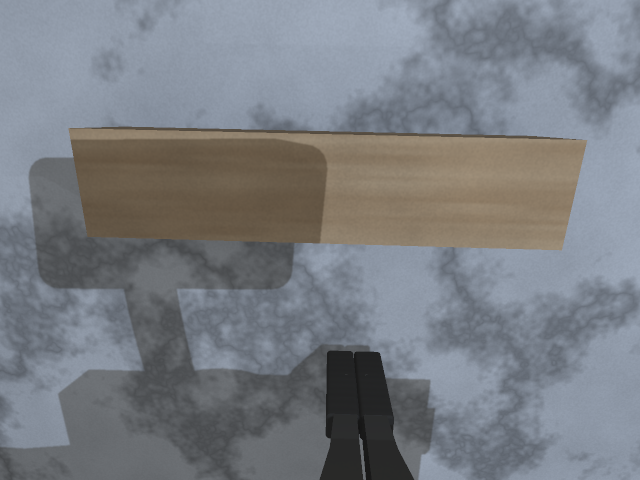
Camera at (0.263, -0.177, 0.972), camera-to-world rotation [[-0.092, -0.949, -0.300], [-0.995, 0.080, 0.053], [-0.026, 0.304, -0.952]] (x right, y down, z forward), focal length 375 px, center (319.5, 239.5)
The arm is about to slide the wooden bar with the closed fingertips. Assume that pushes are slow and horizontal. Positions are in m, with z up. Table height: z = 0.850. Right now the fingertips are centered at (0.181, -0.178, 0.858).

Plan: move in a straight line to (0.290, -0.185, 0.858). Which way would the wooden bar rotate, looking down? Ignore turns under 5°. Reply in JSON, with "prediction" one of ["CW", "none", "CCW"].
{"prediction": "CCW"}

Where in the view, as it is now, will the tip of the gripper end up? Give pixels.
(352, 12)

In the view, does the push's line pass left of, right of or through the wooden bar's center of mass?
Right of it

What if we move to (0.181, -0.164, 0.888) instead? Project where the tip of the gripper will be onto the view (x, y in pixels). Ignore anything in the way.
(310, 429)

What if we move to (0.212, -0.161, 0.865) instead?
(292, 294)

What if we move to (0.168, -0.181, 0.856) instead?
(364, 388)

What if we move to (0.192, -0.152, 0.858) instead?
(276, 337)

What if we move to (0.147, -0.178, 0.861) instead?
(359, 444)

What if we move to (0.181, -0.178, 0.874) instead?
(356, 392)
